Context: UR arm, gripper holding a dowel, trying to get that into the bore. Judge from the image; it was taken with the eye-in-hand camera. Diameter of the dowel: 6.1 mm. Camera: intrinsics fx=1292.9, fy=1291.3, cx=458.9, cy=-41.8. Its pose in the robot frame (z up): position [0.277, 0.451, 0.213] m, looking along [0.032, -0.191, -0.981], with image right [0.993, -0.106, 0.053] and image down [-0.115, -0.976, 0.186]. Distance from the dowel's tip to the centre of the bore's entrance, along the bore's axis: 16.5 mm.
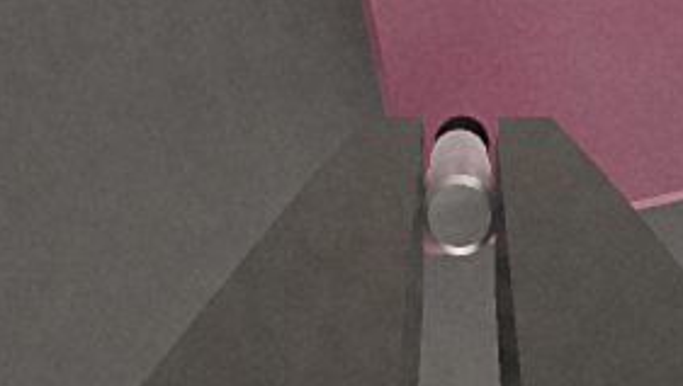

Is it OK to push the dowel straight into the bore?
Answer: Yes. It's lined up and straight, so guide it straight in.

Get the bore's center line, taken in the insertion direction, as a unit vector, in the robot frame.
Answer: [0.03, -0.24, -0.97]

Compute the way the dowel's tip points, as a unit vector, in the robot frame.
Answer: [0.03, -0.24, -0.97]

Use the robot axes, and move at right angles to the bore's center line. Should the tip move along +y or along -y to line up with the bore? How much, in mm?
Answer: 0.0 mm
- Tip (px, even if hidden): [459, 157]
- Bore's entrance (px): [461, 143]
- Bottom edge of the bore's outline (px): [461, 171]
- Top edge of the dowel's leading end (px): [459, 135]
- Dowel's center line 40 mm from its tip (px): [459, 207]
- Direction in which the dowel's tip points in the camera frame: [0.00, 0.05, 1.00]
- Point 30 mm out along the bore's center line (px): [462, 170]
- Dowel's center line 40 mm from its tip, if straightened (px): [459, 207]
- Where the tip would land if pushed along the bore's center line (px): [459, 143]
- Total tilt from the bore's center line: 0°
